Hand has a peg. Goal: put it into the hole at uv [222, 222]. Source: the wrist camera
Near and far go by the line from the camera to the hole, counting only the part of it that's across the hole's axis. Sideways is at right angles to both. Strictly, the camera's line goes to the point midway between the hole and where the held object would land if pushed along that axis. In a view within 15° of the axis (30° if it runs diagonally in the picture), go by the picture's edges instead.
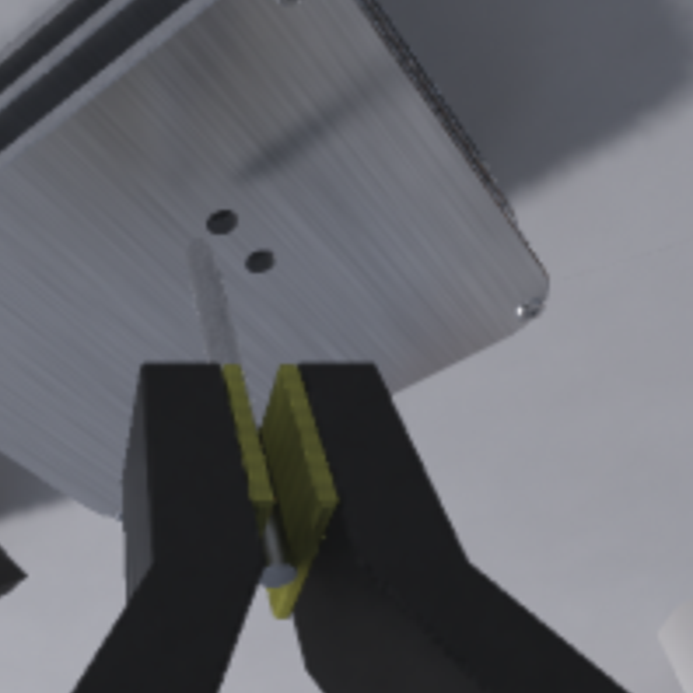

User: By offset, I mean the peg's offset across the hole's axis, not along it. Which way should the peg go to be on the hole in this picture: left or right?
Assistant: right
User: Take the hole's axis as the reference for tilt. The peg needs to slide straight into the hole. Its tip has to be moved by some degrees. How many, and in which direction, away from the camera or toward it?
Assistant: 2.7 degrees, toward the camera.
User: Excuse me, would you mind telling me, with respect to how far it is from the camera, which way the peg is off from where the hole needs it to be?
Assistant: Too near the camera
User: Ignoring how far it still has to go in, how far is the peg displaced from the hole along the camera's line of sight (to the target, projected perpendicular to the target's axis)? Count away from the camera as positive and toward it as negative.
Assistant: -4.1 mm
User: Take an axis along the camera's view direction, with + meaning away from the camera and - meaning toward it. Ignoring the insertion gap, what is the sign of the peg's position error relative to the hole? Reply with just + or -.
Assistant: -
